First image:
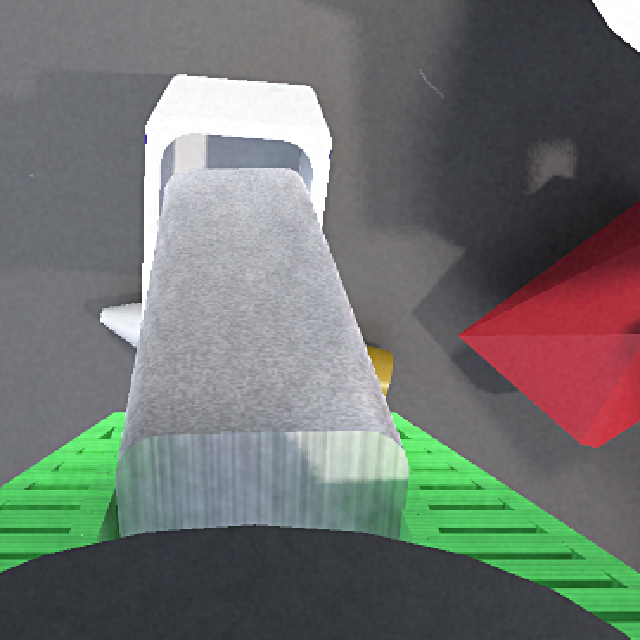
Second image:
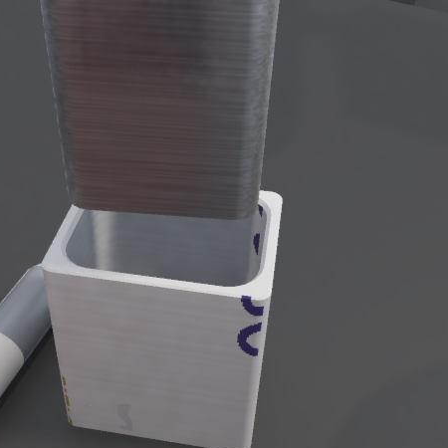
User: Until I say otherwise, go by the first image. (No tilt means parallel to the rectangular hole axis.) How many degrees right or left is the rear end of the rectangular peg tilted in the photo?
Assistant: 3° right.

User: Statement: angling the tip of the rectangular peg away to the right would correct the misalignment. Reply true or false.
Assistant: true

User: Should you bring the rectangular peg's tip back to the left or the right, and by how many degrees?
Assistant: The right, 3°

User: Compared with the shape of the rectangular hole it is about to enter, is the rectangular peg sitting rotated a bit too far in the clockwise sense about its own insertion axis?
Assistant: No

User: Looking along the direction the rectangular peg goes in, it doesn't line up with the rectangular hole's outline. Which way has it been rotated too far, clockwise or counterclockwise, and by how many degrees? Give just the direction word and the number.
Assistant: counterclockwise 5

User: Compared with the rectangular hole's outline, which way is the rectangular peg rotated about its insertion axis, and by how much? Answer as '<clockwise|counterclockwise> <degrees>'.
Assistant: counterclockwise 5

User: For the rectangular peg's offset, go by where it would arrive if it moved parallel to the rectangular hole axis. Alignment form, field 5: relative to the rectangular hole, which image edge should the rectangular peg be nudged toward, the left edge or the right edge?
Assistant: Left edge
